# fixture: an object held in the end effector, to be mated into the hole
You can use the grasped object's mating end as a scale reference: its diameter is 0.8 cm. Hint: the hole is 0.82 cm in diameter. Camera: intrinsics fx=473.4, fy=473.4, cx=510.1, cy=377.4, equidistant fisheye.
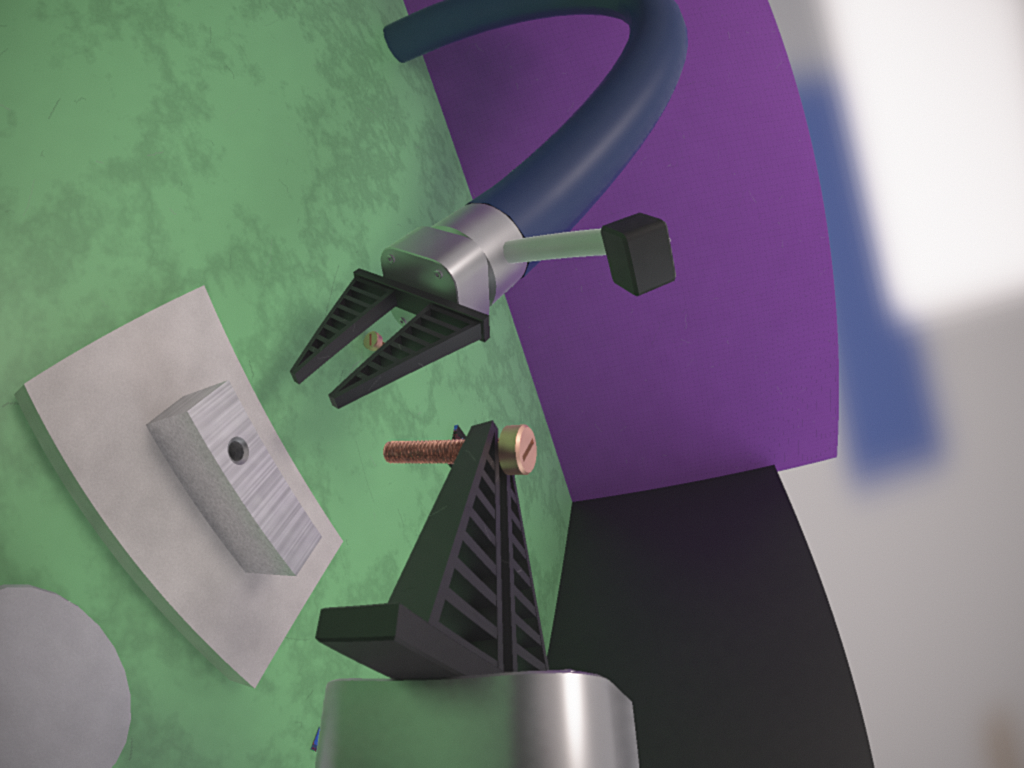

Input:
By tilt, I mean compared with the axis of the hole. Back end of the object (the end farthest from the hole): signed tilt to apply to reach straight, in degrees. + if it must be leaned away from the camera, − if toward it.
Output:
6°
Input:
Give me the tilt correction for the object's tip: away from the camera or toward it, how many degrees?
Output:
Toward the camera, 6°
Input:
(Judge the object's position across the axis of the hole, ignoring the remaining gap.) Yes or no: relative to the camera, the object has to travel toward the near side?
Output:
Yes
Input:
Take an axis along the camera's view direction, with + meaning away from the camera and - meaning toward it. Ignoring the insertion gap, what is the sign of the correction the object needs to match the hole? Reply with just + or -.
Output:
-
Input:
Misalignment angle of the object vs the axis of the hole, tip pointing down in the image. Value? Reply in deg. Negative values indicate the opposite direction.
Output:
-7
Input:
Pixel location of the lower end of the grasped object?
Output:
[389, 452]
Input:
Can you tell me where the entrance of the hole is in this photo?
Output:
[238, 450]
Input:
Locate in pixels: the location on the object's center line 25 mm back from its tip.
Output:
[449, 451]
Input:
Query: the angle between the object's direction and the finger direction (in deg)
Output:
75
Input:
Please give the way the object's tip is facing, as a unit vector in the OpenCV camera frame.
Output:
[-0.91, 0.09, 0.40]
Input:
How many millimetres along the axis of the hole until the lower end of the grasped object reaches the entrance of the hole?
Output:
62.8 mm
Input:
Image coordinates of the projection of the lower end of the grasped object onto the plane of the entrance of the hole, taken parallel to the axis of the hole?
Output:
[271, 469]
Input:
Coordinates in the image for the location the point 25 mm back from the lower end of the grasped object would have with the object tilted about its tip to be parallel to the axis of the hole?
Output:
[451, 441]
